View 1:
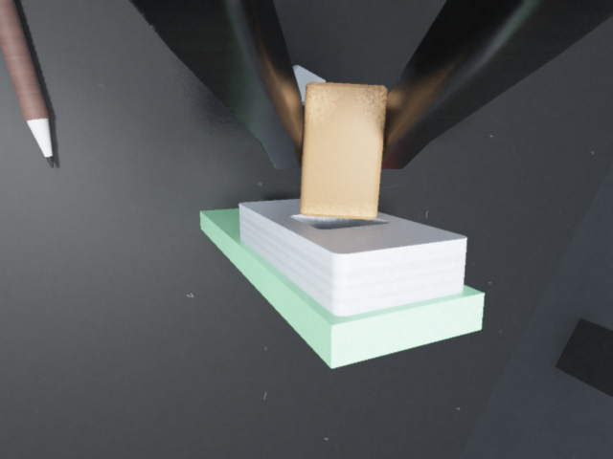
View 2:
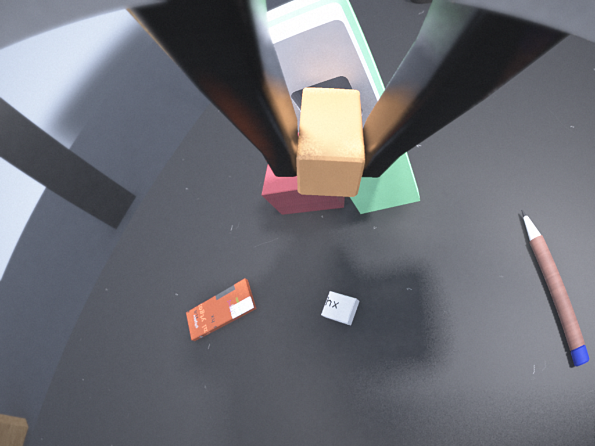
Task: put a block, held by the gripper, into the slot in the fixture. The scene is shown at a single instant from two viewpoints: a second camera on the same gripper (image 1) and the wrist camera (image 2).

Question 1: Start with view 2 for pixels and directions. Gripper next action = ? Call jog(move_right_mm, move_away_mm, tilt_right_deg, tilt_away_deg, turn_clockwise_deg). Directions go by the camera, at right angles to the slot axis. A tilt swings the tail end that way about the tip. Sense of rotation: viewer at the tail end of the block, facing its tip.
jog(-0.8, 0.4, 3, 1, -25)

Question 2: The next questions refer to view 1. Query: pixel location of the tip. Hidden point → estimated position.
(336, 211)

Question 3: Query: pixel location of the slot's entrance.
(338, 219)

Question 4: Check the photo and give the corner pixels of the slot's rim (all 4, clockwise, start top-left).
(287, 215), (352, 210), (394, 222), (320, 230)

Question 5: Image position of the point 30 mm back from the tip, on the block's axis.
(342, 112)

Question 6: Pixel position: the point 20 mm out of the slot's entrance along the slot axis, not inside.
(339, 154)

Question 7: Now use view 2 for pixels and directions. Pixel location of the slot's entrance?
(328, 104)

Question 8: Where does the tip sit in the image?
(330, 107)

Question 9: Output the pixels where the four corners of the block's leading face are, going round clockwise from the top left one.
(305, 87), (357, 90), (352, 126), (305, 124)

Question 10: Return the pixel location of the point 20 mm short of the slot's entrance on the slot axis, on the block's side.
(330, 139)

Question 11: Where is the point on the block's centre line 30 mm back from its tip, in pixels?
(329, 163)

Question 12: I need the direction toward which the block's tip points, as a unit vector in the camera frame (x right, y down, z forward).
[0.05, -0.87, 0.49]

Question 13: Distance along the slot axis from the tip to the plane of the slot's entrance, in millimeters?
2.5 mm

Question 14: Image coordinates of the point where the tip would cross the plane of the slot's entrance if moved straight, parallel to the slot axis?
(329, 103)

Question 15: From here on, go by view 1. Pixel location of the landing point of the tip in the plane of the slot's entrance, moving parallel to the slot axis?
(336, 219)
